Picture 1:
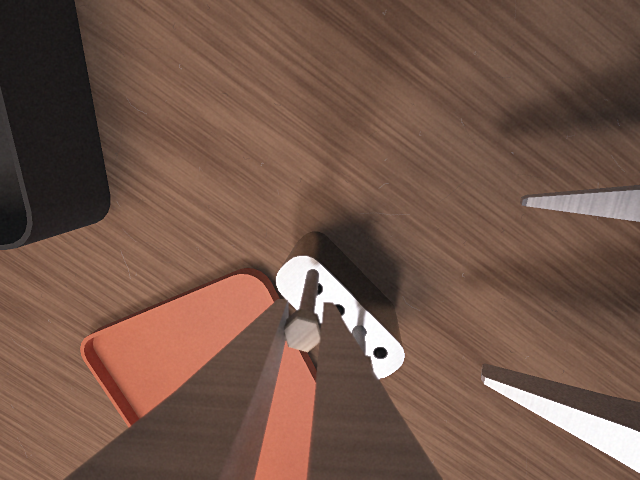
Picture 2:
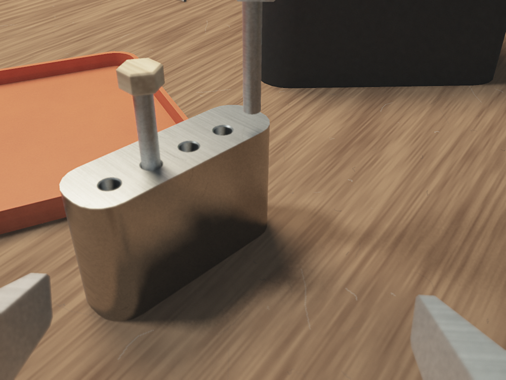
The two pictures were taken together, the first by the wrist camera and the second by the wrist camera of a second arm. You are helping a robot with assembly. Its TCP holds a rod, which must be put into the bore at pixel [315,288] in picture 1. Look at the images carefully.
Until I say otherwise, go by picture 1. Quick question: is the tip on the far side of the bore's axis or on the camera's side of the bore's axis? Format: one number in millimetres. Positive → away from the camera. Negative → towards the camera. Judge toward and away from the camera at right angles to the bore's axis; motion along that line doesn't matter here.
-9
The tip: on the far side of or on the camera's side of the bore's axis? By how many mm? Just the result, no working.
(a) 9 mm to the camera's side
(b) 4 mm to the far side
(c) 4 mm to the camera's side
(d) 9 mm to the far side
a
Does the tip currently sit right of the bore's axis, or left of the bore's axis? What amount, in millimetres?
3 mm left
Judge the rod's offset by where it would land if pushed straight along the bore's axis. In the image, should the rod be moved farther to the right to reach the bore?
Yes
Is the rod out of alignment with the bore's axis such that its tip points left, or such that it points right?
left
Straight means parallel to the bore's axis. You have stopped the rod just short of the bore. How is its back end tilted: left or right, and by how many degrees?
Right, 4°
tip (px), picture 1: (312, 275)
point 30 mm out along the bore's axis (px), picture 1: (306, 320)
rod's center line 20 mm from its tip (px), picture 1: (309, 294)
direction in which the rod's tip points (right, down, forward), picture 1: [0.05, -0.27, 0.96]
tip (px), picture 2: (251, 109)
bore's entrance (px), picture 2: (222, 130)
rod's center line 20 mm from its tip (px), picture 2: (252, 51)
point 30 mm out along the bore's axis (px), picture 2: (220, 41)
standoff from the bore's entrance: 7 mm
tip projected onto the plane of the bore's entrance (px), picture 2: (251, 129)
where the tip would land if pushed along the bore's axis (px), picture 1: (314, 269)
